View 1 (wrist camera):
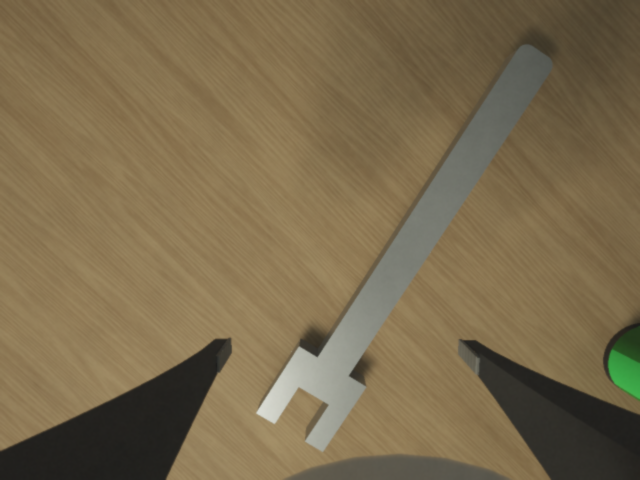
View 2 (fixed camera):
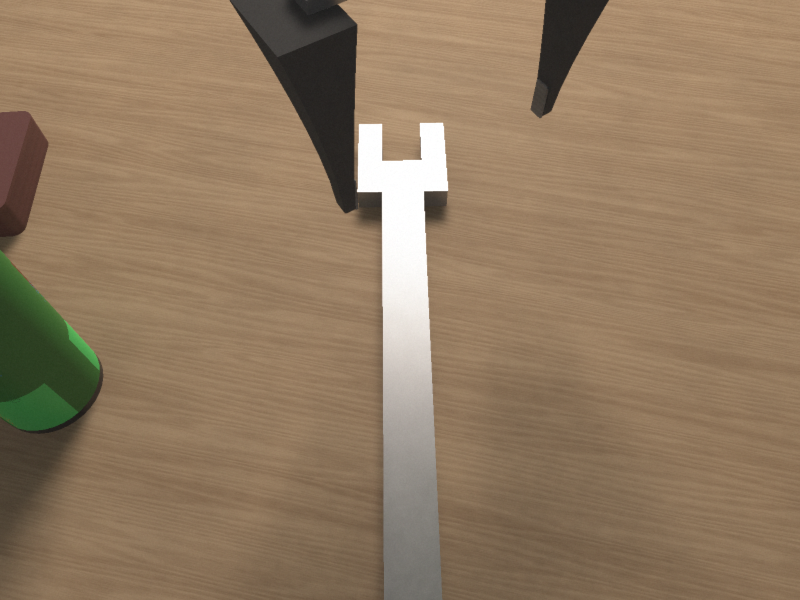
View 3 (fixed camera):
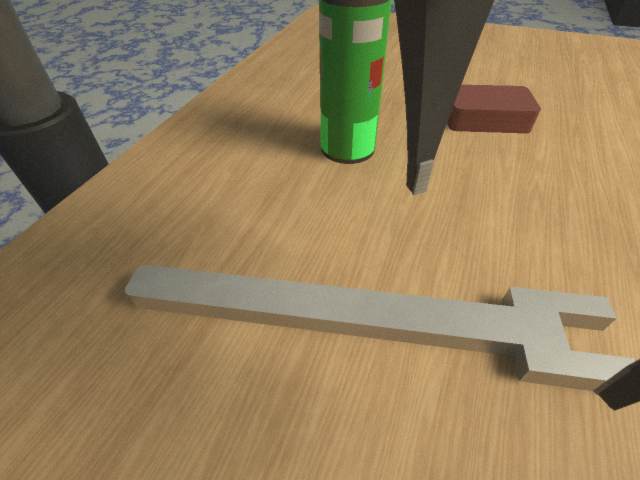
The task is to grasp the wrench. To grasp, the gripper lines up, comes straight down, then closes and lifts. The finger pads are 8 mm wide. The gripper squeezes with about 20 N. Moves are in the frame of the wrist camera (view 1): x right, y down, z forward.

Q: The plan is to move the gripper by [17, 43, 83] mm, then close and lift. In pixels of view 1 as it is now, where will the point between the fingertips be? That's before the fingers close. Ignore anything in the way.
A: [360, 370]

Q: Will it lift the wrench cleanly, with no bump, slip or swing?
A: No.
